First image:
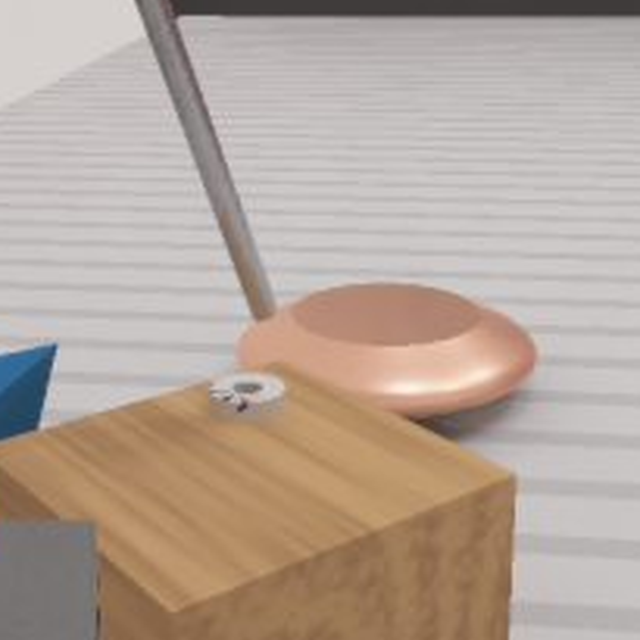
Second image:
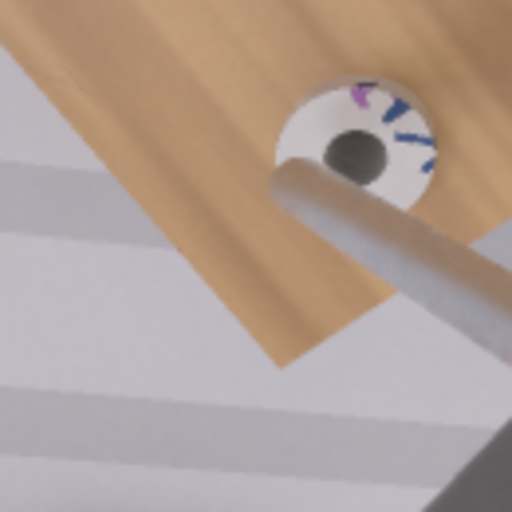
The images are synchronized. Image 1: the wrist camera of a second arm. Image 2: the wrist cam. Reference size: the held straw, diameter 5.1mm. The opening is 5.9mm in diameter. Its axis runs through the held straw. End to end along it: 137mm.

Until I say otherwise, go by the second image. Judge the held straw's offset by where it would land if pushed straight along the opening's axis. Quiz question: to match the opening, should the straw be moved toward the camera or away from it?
Away from it
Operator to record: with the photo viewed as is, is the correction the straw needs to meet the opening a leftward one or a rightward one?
Rightward
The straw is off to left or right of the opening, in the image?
Left
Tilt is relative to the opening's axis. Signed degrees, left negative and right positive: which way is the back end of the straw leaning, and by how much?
+13°
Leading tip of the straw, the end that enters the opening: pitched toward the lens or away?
Away
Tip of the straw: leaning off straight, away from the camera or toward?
Away
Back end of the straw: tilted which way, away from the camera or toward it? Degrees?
Toward the camera, 16°
